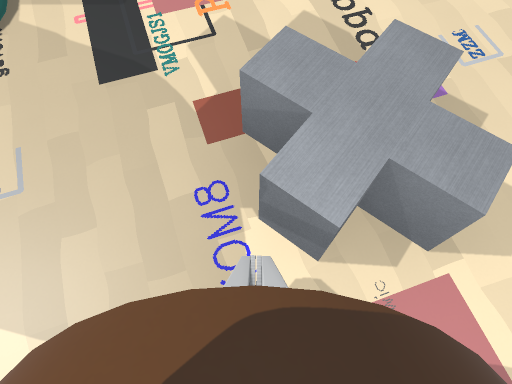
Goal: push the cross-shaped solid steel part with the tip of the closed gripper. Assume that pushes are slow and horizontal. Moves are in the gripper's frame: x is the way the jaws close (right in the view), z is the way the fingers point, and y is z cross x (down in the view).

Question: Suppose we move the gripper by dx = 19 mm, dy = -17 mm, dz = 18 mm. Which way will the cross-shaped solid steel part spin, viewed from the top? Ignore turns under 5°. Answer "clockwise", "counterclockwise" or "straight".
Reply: straight

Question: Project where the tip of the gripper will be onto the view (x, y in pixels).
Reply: (318, 187)

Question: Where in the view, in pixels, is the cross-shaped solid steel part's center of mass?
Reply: (356, 138)
